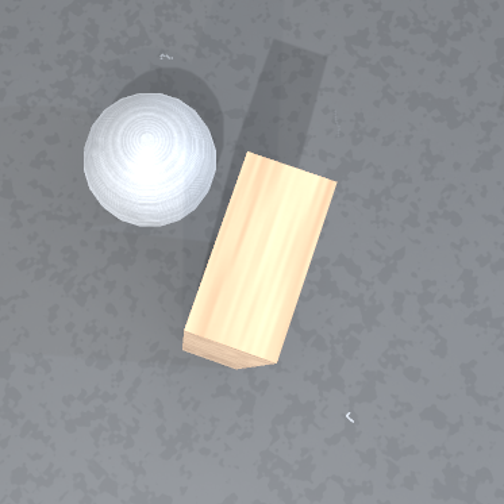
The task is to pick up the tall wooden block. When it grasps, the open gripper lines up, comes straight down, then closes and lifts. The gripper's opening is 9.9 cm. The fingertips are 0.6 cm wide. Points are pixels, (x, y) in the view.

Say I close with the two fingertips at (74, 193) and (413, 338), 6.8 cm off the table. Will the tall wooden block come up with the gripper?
Yes
